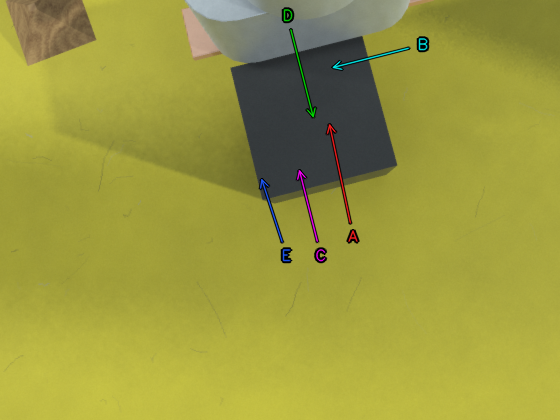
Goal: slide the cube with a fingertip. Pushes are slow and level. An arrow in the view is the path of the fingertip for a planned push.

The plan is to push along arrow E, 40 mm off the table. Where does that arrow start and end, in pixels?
From (282, 241) to (261, 179)

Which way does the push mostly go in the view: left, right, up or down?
up

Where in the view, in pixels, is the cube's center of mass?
(314, 125)

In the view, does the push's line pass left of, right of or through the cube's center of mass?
Left of it

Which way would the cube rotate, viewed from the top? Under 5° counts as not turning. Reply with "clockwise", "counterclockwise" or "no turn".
clockwise
